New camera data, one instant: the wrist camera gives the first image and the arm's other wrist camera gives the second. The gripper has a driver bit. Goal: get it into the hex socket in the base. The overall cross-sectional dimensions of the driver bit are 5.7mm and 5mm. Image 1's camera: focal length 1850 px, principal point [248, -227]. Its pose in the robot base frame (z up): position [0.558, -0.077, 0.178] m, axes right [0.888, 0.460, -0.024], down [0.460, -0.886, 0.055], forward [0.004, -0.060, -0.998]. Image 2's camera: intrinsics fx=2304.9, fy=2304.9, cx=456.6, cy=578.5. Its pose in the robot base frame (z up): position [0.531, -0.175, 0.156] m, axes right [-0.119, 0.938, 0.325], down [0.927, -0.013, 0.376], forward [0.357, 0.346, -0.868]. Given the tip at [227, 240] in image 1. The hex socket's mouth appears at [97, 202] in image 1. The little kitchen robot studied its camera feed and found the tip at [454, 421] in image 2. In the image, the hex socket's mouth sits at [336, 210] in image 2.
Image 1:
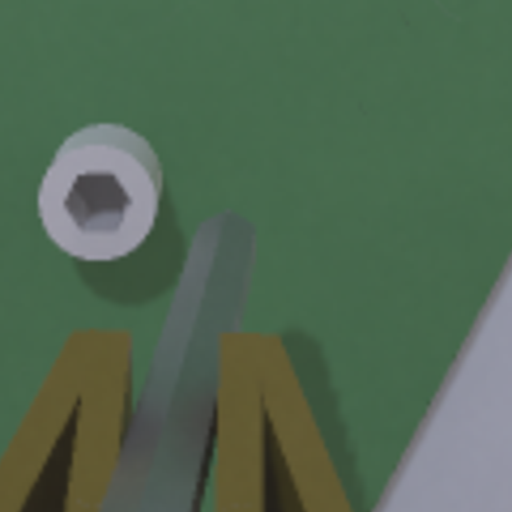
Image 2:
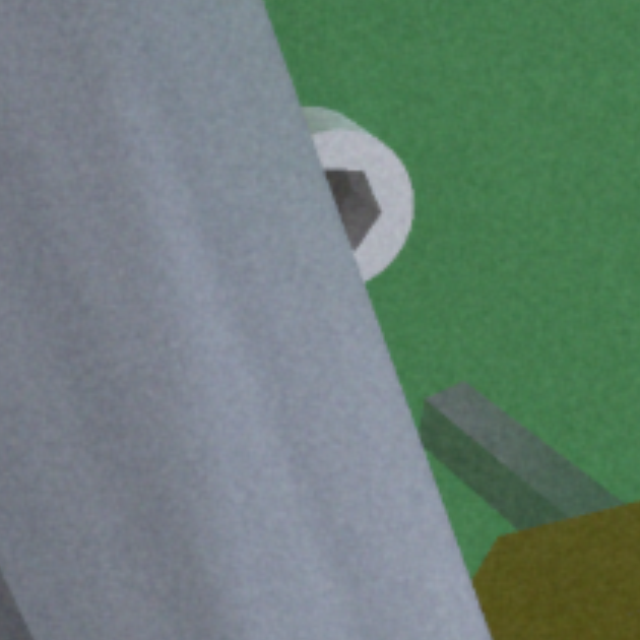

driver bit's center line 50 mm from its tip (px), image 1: [159, 482]
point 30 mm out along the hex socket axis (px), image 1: [55, 316]
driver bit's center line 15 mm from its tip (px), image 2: [537, 489]
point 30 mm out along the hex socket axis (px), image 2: [488, 338]
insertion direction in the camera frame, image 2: [-0.33, -0.38, 0.87]
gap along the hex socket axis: 11.4 mm
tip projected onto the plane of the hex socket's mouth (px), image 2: [401, 369]
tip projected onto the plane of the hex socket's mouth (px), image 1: [232, 202]
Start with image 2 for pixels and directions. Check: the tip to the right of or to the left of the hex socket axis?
right
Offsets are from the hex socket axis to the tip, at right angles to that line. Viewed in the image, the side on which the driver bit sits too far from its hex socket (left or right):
Right
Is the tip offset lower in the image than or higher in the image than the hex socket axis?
lower
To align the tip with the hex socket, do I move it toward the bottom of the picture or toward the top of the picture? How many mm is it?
up, 11.6 mm
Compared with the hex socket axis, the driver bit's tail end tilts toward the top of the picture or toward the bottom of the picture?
up
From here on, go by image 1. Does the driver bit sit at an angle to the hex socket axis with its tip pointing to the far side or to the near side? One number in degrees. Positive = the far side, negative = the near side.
1
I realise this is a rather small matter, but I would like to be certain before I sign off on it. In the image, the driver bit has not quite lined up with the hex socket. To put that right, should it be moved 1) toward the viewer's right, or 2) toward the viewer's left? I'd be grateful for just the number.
2
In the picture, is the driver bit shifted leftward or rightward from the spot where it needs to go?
It's shifted rightward.
